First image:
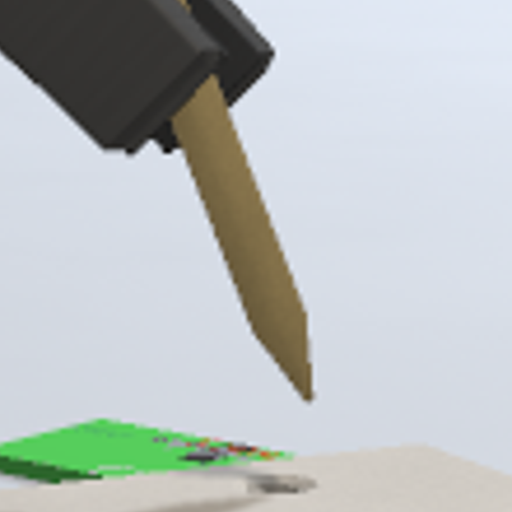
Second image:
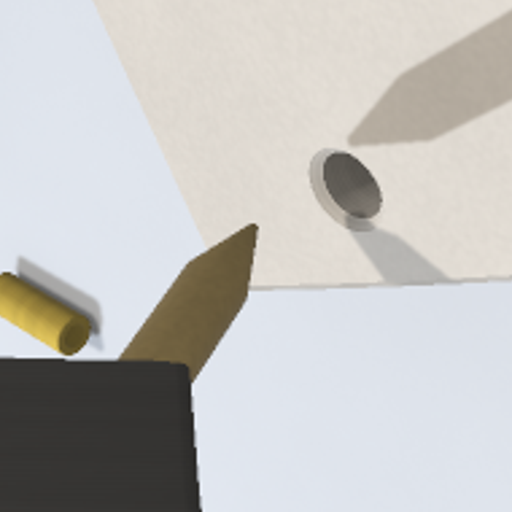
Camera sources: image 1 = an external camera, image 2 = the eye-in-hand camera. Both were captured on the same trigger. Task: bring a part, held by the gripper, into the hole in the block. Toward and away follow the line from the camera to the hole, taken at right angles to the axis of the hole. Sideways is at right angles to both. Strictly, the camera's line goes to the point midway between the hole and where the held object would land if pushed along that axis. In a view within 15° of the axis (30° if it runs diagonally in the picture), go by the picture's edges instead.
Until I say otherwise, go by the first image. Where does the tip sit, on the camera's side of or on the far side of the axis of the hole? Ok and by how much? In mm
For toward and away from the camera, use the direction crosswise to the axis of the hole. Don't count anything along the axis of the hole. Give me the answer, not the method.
0.7 mm to the far side

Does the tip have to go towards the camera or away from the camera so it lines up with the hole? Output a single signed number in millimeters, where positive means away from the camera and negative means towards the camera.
-0.7

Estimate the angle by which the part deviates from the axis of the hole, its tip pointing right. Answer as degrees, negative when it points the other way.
21

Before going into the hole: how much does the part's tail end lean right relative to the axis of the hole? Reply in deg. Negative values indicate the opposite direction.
-21

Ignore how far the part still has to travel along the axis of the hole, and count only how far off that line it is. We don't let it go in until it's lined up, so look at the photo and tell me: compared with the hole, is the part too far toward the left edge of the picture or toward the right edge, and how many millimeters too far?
Toward the right edge, 3.3 mm

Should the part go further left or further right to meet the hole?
left

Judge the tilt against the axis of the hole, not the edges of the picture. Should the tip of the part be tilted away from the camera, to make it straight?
No

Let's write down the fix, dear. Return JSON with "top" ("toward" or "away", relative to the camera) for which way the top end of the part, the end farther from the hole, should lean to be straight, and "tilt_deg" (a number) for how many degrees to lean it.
{"top": "away", "tilt_deg": 4}
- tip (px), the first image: [309, 401]
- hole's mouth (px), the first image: [275, 483]
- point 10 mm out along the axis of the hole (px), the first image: [276, 384]
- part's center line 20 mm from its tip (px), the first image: [238, 216]
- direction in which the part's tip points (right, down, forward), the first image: [0.36, 0.93, 0.09]
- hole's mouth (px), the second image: [345, 190]
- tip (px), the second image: [253, 227]
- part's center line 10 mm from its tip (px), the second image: [207, 295]
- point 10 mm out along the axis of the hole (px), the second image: [268, 247]
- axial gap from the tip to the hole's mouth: 8.2 mm
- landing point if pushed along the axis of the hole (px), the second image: [316, 181]
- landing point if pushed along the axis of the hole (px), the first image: [308, 482]
